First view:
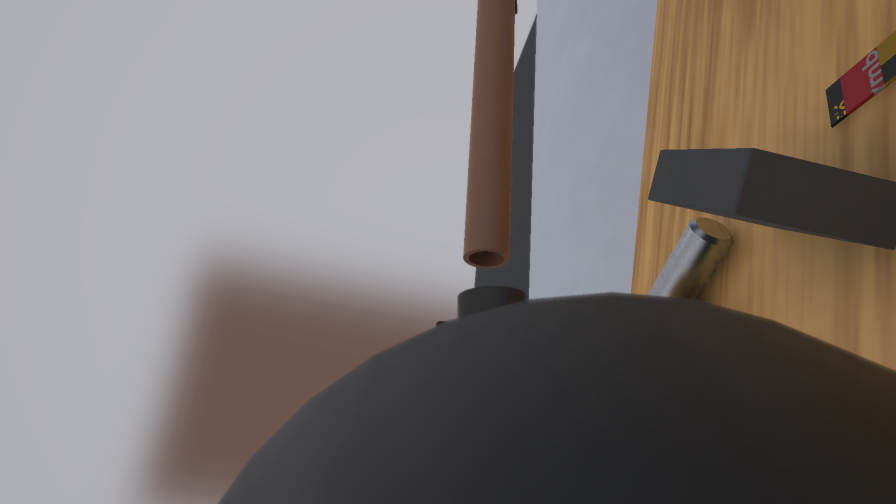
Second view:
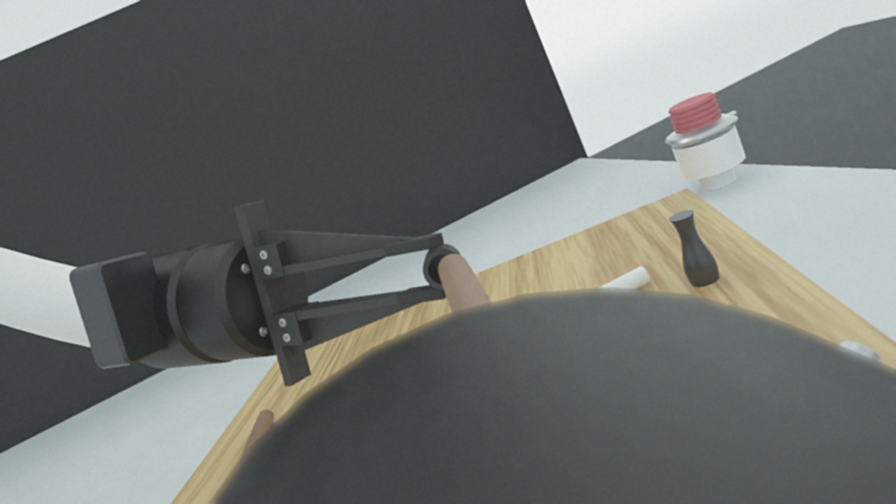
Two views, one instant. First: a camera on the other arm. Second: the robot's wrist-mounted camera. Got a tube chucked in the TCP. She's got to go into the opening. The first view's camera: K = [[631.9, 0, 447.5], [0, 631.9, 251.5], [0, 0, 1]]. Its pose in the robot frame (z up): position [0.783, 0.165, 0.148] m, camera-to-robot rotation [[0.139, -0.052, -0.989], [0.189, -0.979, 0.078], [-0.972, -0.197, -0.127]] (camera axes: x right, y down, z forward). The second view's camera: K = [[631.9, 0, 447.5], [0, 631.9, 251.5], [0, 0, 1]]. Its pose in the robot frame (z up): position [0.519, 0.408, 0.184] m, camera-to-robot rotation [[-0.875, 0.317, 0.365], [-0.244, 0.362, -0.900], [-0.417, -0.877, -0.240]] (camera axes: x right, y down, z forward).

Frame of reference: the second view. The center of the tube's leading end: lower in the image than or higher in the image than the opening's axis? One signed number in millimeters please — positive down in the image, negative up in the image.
-2

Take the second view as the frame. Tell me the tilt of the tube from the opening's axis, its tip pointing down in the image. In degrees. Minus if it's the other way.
-2.6

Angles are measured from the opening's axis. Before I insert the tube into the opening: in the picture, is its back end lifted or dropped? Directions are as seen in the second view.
Dropped

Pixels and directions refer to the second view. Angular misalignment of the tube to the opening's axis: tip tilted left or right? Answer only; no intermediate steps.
left

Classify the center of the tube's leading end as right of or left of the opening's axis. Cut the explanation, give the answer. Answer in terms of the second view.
right
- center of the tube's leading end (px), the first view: (486, 258)
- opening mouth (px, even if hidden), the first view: (491, 297)
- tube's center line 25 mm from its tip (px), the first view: (489, 181)
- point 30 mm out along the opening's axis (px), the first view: (488, 193)
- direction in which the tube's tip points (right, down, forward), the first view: [-0.06, 0.90, -0.44]
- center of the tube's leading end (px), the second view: (453, 269)
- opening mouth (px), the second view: (443, 269)
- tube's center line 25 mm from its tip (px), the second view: (459, 281)
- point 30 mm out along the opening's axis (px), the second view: (442, 280)
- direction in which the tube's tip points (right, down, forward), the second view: [-0.08, -0.16, 0.98]
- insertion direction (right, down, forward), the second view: [0.00, -0.12, 0.99]
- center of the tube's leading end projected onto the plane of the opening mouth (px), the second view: (453, 264)
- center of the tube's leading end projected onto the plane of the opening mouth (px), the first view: (487, 302)

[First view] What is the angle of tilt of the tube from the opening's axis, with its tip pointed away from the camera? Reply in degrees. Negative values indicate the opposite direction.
-3.8
